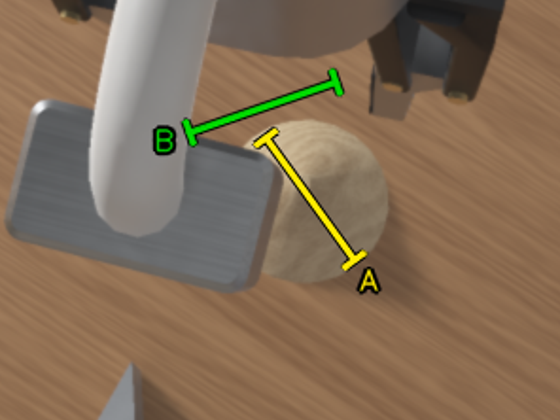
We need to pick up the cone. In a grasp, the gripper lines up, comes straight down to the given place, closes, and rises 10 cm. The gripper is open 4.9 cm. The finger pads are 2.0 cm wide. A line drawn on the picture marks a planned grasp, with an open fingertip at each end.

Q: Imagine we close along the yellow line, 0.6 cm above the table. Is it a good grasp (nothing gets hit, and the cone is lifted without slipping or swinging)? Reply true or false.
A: false
